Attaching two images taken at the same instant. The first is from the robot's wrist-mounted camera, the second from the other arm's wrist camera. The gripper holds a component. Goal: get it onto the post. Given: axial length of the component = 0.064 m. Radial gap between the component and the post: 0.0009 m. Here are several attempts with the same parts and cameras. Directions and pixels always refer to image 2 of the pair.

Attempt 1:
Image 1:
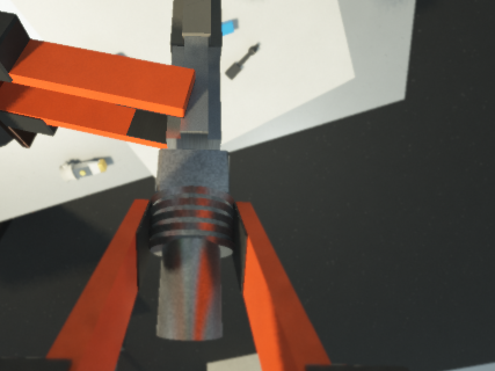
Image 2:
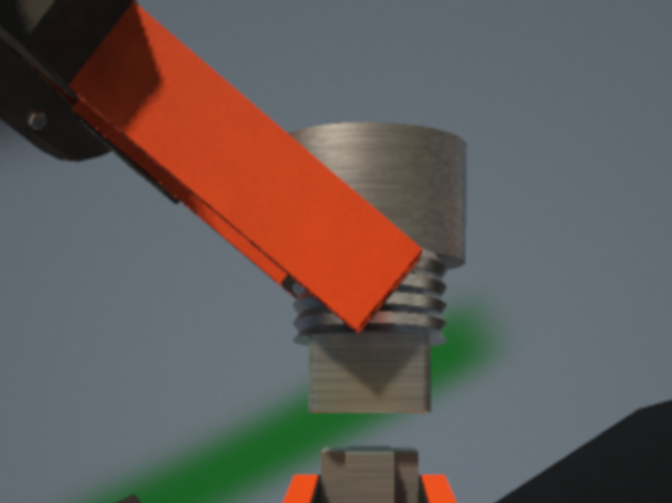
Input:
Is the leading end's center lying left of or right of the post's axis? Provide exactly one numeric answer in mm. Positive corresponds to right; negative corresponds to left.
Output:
0.0

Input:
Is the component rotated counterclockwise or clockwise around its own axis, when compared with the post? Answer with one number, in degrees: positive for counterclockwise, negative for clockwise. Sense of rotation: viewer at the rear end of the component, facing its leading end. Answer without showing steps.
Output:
0

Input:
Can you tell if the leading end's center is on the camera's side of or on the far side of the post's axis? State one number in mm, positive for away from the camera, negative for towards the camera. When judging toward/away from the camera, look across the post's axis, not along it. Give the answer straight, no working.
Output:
0.0

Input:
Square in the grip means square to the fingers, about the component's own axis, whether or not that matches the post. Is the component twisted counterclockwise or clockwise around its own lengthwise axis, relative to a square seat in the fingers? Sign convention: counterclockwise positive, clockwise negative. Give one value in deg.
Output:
0

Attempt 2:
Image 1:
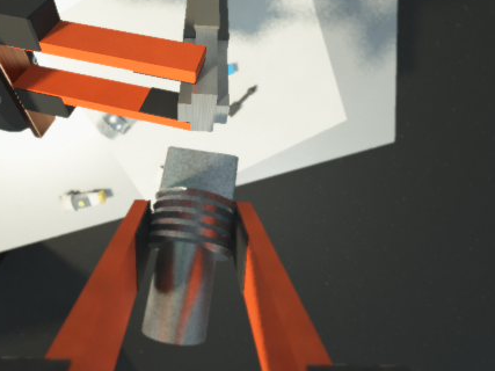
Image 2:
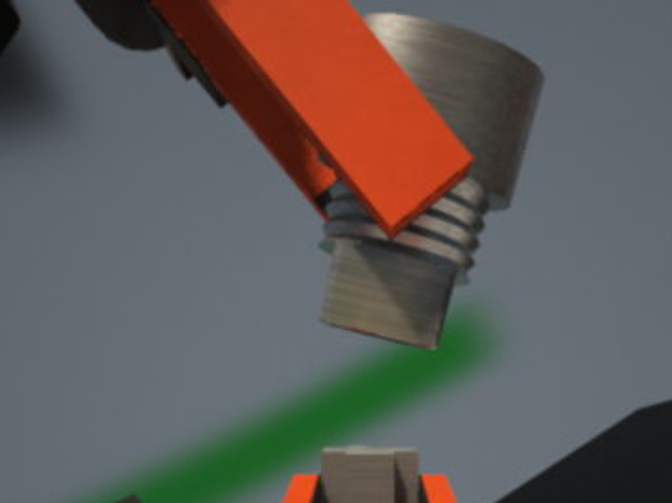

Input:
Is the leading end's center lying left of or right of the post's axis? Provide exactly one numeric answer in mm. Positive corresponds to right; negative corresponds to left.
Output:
1.9

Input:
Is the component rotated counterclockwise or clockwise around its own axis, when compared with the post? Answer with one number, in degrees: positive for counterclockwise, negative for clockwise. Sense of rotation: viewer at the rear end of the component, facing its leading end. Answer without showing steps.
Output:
1

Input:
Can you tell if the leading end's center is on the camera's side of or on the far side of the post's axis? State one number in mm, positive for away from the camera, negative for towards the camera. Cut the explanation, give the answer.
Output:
0.5

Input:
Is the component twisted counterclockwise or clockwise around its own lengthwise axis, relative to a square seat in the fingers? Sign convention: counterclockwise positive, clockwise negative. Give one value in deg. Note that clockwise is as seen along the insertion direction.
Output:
1

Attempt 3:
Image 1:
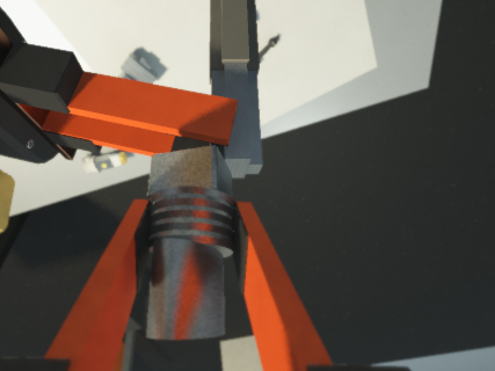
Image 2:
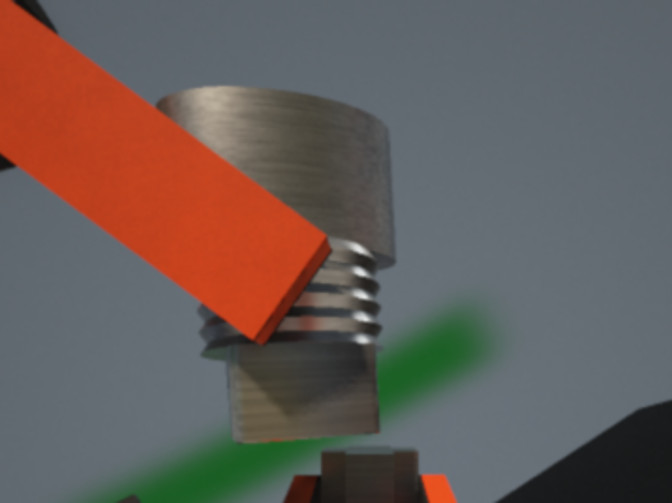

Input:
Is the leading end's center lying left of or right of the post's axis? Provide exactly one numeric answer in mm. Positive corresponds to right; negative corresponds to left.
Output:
-15.7

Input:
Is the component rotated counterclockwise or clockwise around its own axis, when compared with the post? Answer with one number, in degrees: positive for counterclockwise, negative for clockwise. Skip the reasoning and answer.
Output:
18

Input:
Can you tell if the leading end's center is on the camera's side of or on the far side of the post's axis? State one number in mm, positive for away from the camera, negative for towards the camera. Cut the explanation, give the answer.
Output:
-18.2

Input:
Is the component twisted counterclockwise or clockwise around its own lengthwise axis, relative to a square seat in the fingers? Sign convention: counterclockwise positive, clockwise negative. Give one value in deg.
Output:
20

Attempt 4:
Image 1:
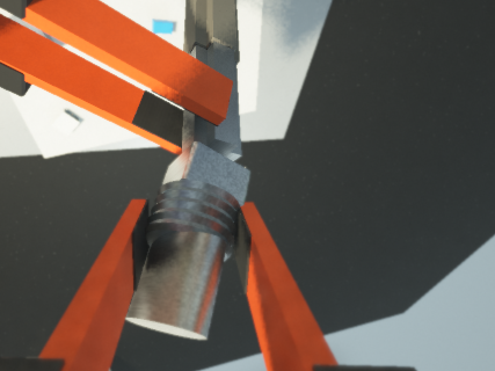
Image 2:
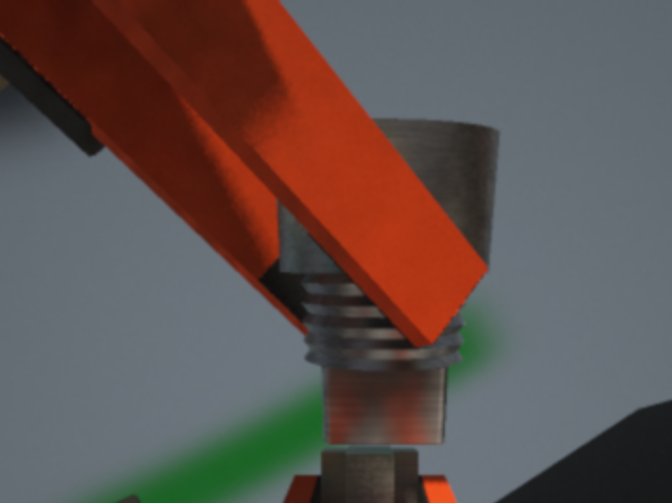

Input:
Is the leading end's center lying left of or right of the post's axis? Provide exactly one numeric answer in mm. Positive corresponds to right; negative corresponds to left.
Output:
3.2

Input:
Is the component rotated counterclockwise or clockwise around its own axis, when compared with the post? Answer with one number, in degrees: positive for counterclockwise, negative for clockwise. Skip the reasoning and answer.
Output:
0

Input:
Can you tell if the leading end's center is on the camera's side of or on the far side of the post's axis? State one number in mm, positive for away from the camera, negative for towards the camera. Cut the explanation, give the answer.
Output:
0.0

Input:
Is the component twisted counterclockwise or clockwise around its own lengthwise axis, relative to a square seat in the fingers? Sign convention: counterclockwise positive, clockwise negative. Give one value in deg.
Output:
-28

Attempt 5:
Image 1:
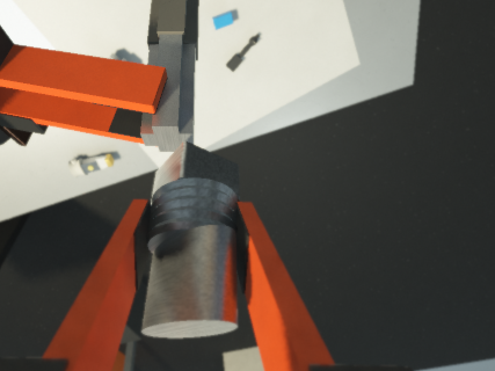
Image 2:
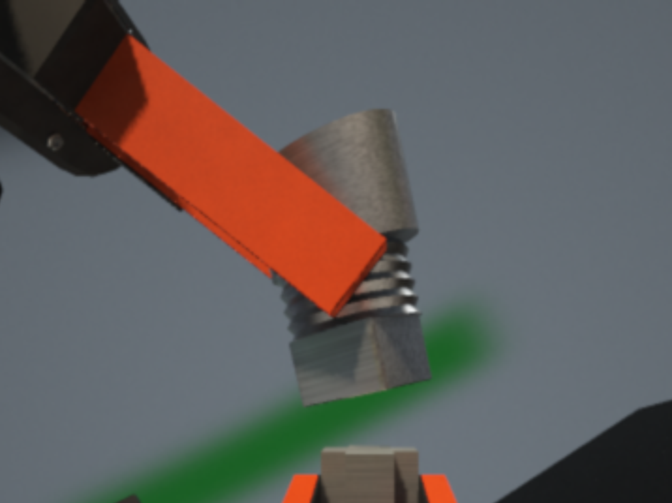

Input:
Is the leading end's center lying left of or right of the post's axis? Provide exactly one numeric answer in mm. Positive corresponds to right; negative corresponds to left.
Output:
-0.1

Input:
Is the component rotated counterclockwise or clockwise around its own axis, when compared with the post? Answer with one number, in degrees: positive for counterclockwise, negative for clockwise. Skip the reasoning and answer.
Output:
-33

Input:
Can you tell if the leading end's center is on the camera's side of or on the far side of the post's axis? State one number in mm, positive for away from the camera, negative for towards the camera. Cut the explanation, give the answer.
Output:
13.1

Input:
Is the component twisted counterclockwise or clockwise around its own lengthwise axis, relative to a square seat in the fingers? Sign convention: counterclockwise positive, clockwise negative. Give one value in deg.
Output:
-30

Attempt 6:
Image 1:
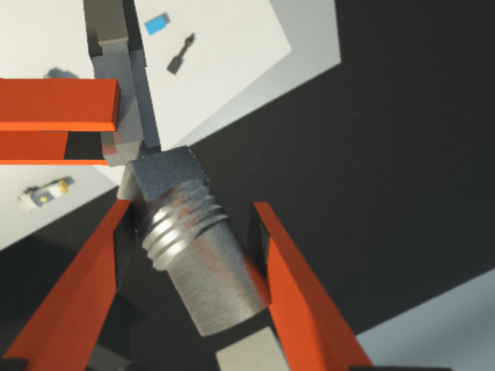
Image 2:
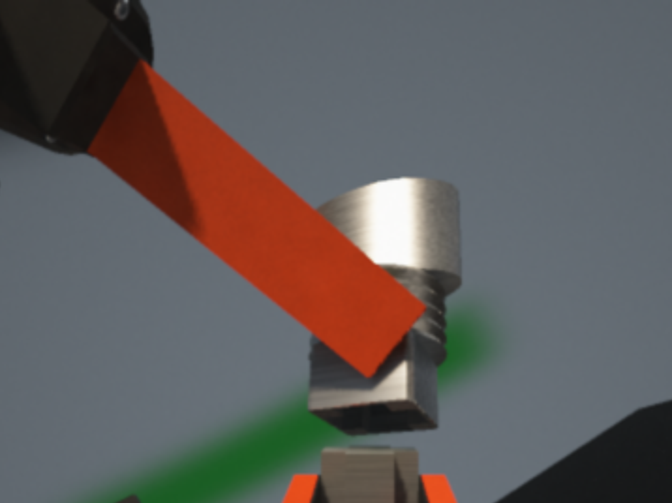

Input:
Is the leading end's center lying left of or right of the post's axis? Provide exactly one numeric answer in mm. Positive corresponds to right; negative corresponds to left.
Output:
1.7

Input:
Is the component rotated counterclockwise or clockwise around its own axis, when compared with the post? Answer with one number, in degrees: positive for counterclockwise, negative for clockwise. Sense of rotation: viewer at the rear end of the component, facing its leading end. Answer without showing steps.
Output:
-21

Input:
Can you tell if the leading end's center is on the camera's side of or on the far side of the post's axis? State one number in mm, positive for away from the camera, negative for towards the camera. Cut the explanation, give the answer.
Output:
5.6

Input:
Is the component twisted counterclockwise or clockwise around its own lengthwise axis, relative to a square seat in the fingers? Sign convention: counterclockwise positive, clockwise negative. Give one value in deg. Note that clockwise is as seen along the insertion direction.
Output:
-22
